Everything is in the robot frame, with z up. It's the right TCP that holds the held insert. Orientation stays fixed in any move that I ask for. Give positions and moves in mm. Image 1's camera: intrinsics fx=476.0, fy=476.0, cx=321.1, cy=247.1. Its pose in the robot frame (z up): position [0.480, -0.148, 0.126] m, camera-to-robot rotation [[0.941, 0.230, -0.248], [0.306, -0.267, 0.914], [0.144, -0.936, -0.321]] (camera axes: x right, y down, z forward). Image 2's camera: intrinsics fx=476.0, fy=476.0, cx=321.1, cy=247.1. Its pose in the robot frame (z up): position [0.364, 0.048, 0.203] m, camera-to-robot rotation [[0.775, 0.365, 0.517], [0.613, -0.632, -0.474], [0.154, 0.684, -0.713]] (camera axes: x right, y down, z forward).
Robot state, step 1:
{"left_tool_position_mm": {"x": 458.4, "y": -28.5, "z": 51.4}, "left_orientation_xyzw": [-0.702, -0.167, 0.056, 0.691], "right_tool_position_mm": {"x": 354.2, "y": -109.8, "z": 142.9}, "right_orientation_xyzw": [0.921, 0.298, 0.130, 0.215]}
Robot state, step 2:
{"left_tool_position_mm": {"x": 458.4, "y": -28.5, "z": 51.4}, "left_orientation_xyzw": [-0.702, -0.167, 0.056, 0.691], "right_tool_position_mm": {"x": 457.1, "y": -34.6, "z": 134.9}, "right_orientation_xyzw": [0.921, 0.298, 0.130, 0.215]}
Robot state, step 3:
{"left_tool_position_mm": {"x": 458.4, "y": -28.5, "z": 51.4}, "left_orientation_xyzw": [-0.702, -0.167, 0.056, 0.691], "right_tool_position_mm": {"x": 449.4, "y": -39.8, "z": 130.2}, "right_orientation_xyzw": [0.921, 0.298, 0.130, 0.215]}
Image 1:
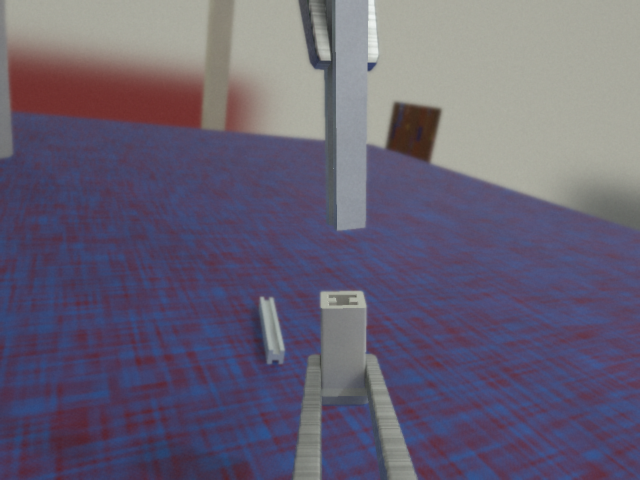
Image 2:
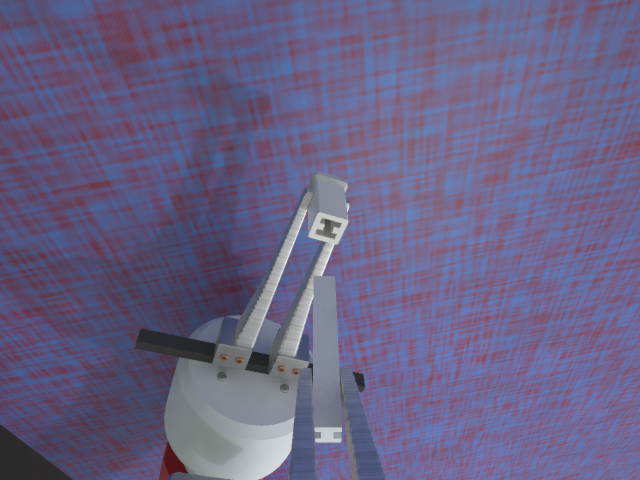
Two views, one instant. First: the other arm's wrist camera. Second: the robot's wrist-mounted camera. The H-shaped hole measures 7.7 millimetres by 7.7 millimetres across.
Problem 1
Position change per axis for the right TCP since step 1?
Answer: {"x": 95.2, "y": 70.0, "z": -12.7}
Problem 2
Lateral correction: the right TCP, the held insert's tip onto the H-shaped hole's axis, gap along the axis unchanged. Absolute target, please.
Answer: {"x": 446.8, "y": -32.7, "z": 129.8}
